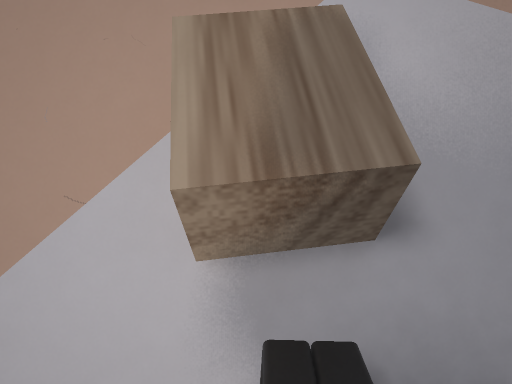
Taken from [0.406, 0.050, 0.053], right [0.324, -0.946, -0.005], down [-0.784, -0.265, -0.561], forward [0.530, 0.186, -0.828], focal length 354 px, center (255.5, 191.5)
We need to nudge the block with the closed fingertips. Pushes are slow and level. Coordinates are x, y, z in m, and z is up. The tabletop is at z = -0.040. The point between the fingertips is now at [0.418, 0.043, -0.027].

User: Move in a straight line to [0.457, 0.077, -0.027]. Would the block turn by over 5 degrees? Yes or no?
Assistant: Yes

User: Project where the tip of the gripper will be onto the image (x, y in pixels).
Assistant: [224, 182]

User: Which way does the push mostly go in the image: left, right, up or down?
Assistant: up

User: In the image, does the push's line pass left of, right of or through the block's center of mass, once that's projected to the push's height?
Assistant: Left of it
